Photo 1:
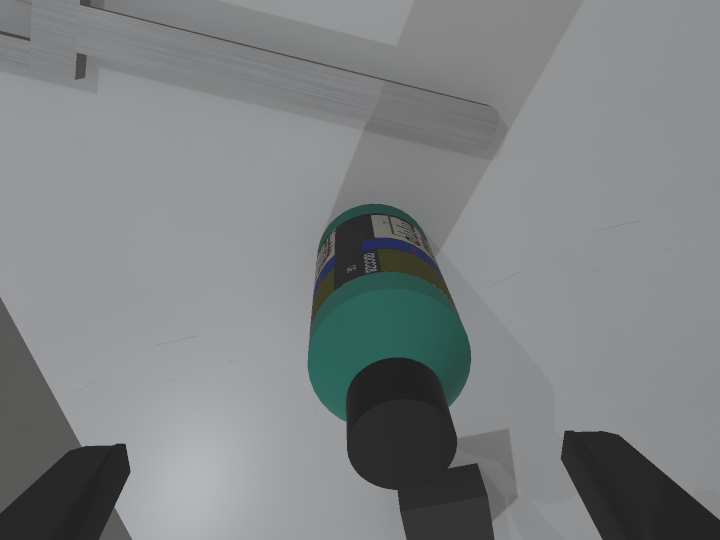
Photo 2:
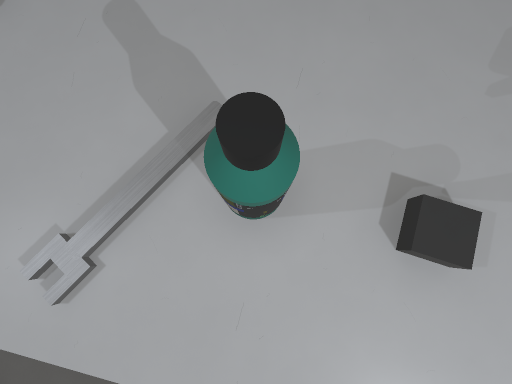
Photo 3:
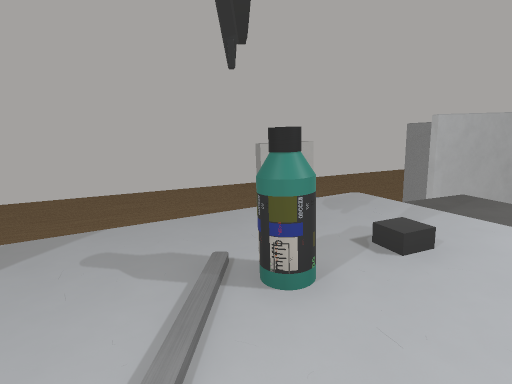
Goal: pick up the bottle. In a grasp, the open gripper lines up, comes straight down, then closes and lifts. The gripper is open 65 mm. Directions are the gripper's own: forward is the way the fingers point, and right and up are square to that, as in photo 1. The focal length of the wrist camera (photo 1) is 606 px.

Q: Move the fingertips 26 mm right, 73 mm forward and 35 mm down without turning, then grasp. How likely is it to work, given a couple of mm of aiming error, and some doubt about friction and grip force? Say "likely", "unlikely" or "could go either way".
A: could go either way

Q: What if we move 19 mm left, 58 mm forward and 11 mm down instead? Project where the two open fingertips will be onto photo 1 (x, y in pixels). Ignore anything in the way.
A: (133, 340) and (400, 334)

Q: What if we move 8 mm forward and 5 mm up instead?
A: (142, 398) and (549, 387)

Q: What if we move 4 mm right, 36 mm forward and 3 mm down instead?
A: (205, 354) and (519, 346)

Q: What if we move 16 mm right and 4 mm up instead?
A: (237, 429) and (673, 417)

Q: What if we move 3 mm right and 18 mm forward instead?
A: (179, 390) and (545, 380)

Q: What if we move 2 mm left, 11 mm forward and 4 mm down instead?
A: (143, 431) and (526, 420)
